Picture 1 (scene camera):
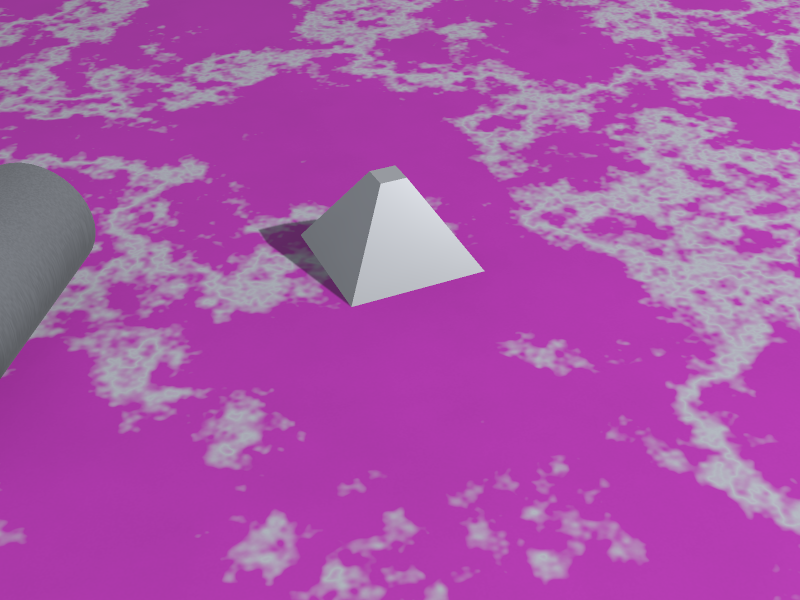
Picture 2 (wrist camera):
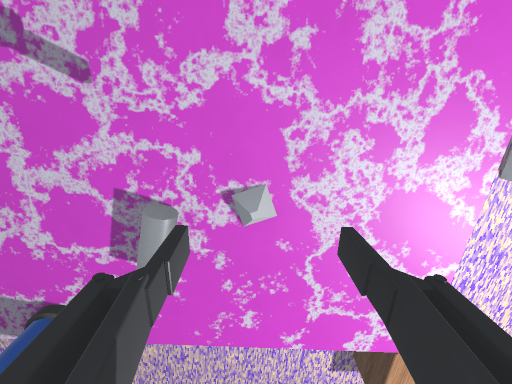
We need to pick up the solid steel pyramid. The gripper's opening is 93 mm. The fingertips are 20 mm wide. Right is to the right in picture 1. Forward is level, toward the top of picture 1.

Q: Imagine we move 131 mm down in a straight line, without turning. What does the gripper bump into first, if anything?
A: Nothing
